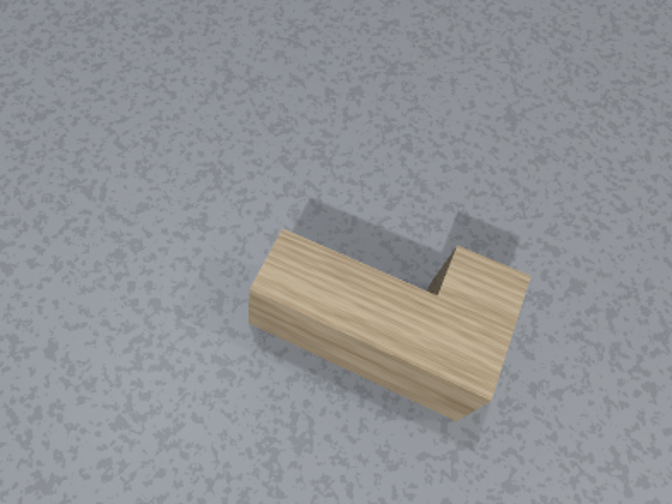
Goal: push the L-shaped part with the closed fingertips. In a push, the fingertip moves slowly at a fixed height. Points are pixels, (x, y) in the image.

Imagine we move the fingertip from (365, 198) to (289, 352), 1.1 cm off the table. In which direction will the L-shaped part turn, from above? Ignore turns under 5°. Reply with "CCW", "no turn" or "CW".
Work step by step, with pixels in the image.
In the image, it goes mostly down.
The center of mass is at (390, 321). Projected to the push's height, it's at (387, 326).
The push's line passes left of the center of mass.
Pushing down, left of the center of mass, turns it counterclockwise.
Answer: CCW
